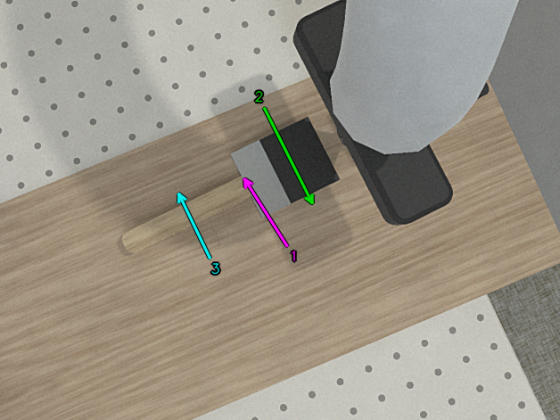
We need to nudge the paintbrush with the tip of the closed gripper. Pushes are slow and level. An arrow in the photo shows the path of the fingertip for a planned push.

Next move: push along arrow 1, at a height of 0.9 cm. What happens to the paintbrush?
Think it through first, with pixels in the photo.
The push goes from (286, 245) to (244, 179).
In the photo, it goes mostly up.
The center of mass is at (249, 184).
The push's line passes through the center of mass.
Pushing up, through the center of mass, slides it with almost no turn.
Answer: It slides along with almost no turn.
